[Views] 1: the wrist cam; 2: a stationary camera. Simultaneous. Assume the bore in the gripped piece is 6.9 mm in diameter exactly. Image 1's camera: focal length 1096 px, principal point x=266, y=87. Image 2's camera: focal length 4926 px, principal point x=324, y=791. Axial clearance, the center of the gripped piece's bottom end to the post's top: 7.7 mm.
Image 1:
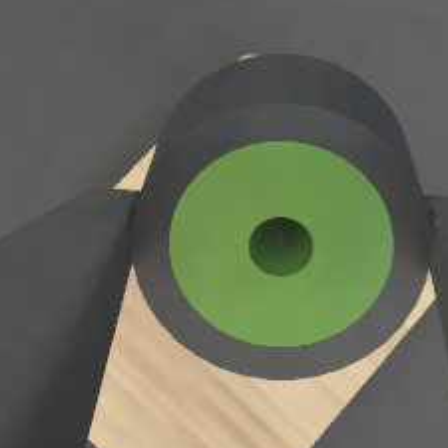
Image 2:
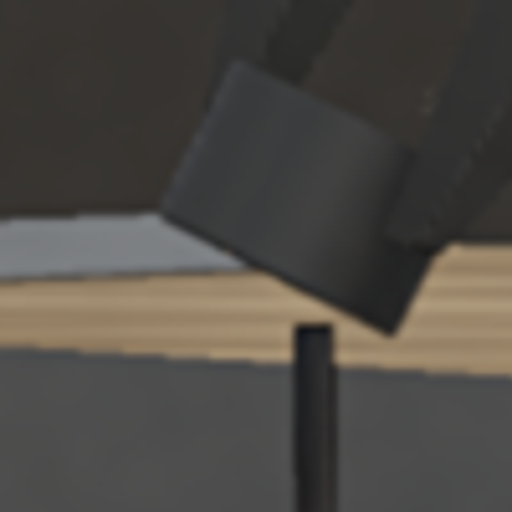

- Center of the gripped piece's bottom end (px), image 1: x=282, y=176
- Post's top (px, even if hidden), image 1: x=313, y=260
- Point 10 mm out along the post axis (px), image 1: x=329, y=255
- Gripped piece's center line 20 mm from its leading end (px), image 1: x=281, y=244
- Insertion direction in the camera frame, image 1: [-0.15, 0.20, 0.97]
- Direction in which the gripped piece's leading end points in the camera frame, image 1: [0.02, -0.28, 0.96]
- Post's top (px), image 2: x=313, y=326
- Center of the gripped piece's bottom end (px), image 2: x=274, y=279
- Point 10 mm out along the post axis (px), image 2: x=312, y=244
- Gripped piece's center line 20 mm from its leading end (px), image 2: x=351, y=129
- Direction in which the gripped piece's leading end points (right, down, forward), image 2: [-0.46, 0.88, 0.09]
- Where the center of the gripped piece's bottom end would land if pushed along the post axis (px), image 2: x=275, y=343
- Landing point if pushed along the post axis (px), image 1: x=272, y=183
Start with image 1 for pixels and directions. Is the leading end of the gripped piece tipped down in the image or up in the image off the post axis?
Up
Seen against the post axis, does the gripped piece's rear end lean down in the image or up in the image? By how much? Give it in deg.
Down, 28 degrees
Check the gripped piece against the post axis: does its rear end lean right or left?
Left
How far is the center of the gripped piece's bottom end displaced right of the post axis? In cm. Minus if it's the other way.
-0.5
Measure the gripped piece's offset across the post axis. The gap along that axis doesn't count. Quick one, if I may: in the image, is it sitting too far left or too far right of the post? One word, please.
left
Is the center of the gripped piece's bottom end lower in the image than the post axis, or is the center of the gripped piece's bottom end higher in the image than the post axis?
Higher
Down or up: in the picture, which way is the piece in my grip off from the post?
up
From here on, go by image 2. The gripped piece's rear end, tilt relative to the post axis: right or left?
Right
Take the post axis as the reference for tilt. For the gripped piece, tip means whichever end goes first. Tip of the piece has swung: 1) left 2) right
1
